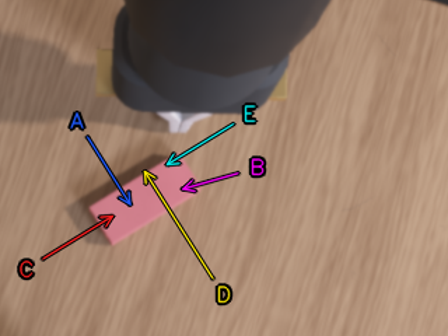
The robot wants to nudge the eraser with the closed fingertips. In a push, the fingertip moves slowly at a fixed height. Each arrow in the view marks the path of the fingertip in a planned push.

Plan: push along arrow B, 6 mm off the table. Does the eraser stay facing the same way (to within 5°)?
Yes.
